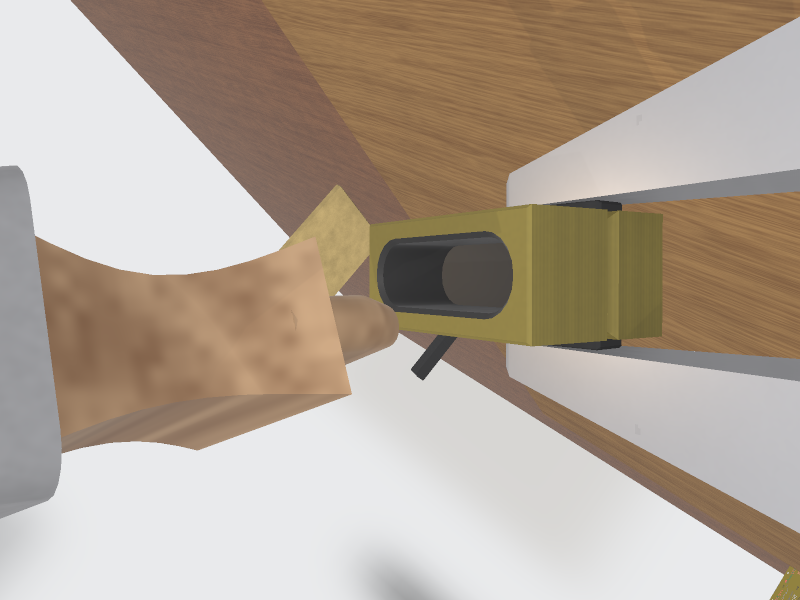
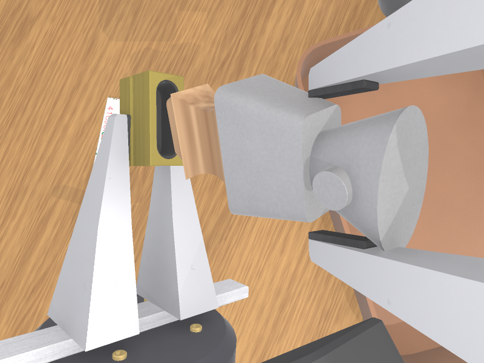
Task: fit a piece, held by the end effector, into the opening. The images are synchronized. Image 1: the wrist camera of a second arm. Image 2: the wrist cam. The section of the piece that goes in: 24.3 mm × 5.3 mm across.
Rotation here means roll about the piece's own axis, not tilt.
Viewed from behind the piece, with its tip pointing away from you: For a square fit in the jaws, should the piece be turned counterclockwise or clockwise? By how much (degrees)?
Clockwise, 20°
